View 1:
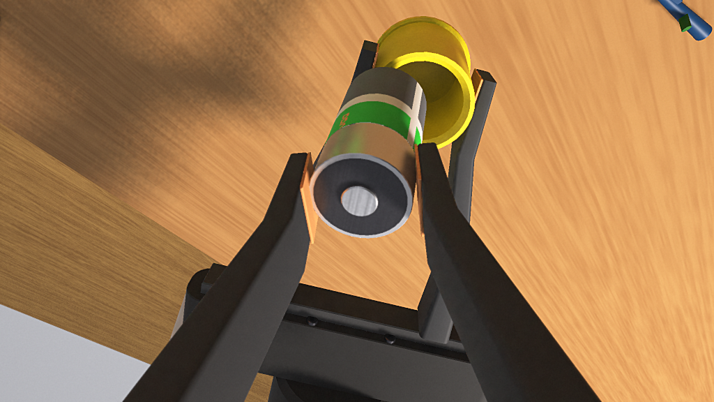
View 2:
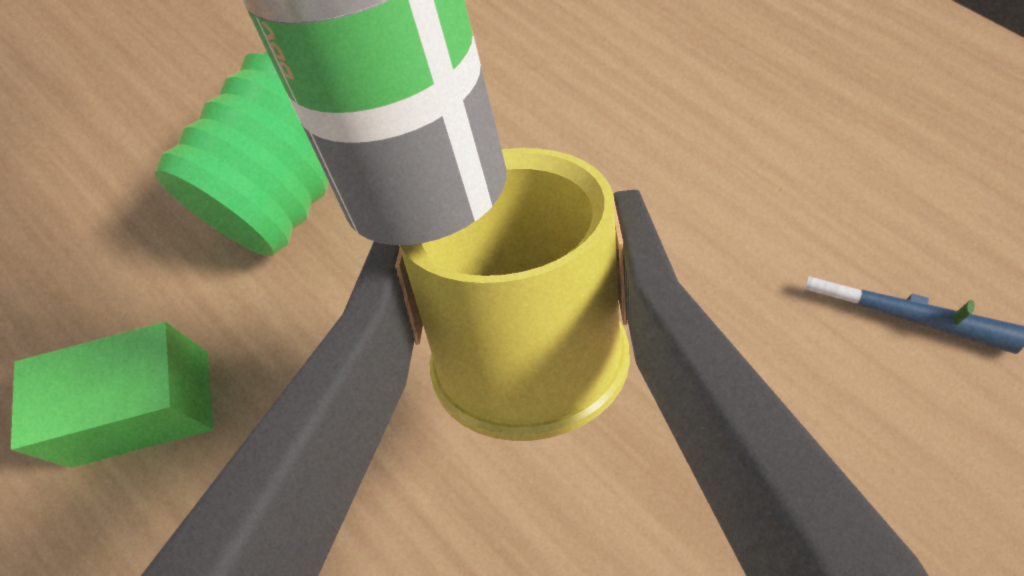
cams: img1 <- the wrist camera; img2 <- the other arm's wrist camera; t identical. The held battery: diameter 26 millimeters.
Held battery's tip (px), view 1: (385, 105)
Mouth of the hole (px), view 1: (420, 104)
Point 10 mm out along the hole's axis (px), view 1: (420, 117)
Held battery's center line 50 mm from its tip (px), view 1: (359, 199)
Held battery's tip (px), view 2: (425, 188)
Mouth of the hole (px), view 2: (503, 208)
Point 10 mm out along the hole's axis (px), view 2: (494, 155)
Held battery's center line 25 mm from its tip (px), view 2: (373, 42)
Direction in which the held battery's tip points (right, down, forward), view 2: [0.19, 0.67, 0.72]
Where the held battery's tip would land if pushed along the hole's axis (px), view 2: (432, 218)
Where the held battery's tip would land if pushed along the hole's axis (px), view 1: (386, 97)
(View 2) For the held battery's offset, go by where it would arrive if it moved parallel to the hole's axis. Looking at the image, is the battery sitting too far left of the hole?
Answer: Yes
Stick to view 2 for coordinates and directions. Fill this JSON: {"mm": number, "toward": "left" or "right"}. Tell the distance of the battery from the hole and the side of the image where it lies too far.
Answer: {"mm": 11, "toward": "left"}
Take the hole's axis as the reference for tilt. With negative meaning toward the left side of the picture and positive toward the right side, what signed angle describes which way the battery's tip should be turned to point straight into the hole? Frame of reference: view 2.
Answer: -4°
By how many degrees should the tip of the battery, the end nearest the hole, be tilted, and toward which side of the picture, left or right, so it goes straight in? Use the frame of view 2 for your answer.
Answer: 4° to the left
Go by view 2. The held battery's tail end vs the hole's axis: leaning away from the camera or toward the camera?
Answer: Toward
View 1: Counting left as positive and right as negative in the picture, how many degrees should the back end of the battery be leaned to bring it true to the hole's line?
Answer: -5°
